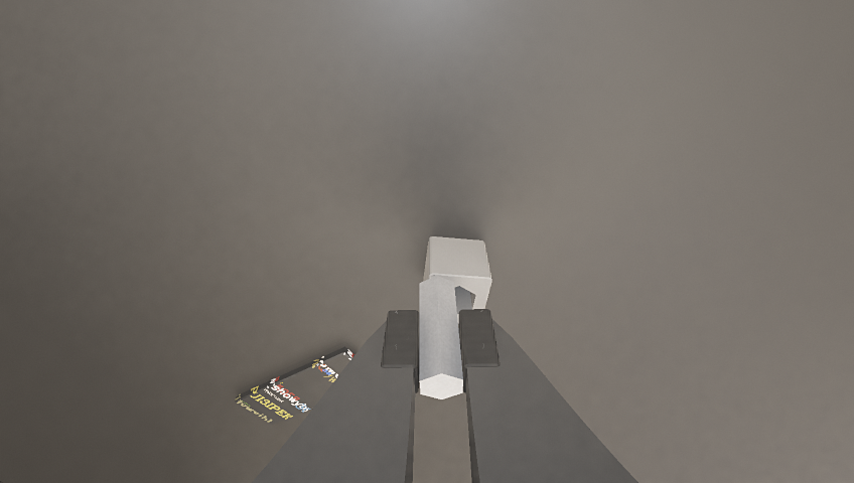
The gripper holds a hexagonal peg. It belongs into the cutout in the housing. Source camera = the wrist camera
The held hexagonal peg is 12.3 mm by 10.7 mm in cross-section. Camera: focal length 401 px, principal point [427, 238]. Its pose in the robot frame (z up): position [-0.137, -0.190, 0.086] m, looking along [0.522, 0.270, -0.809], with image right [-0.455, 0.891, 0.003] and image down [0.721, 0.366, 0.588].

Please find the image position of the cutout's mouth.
[456, 301]
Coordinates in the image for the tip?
[436, 289]
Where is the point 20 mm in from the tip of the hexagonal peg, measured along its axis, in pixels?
[439, 343]
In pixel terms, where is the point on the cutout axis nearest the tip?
[457, 308]
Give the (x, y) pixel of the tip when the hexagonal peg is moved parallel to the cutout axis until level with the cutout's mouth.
[436, 282]
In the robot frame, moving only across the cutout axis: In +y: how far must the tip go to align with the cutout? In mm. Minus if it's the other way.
9.8
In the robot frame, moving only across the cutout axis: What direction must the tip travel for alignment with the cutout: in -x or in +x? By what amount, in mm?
+x, 4.5 mm
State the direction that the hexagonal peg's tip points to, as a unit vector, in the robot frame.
[-0.06, -0.04, -1.00]
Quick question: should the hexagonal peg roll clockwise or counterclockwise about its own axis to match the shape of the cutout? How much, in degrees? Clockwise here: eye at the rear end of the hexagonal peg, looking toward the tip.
Clockwise, 7.7 deg
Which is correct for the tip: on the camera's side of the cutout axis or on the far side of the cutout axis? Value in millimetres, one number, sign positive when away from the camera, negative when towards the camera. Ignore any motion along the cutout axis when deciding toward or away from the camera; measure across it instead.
-9.0
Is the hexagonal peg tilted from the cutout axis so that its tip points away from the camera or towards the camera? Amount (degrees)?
Towards, 4.1 deg
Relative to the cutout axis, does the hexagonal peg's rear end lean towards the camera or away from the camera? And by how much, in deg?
Away, 4.1 deg
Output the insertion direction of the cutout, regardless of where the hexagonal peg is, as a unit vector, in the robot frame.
[0.00, 0.00, -1.00]
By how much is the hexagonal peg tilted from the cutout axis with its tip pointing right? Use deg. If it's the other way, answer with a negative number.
-0.5
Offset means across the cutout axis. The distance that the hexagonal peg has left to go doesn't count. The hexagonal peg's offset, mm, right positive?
-6.0 mm
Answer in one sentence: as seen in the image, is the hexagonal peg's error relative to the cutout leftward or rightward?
Its error is leftward.
